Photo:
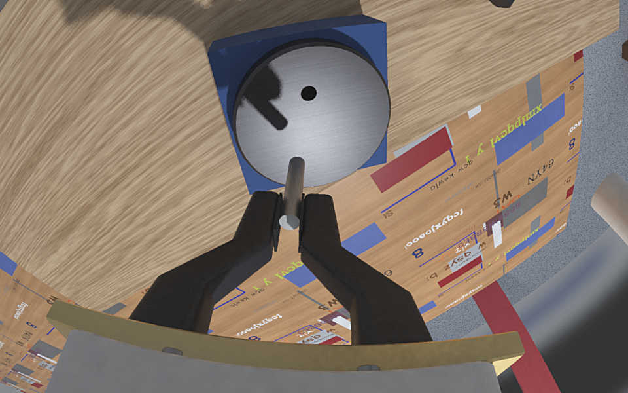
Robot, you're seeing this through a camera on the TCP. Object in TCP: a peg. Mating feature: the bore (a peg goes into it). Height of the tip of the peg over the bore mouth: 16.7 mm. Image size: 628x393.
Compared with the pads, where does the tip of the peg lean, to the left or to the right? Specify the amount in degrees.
0 degrees

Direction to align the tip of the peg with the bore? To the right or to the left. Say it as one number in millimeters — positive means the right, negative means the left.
14.8

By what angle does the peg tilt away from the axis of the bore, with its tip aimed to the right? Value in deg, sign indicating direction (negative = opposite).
12

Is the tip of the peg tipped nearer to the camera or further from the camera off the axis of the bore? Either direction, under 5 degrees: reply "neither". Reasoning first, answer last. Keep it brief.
Tip at [297, 163]
30 mm back along its center line: [290, 213]
If it were straight, that would be at [314, 216]
The difference has a component of 9.3 px nearer to the camera
At about 2.33 px/mm, that's 9.3 / 2.33 = 4.0 mm
Its tail end leans asin(4.0 / 30) = 8° that way, so its tip points further from the camera
Final answer: Further

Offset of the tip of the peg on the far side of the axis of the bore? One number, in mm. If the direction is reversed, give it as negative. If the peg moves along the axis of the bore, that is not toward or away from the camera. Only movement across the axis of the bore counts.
17.9

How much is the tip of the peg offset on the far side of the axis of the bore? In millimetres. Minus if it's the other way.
17.9
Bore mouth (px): [308, 93]
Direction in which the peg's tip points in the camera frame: [0.02, -0.60, 0.80]
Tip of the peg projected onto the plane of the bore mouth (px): [290, 142]
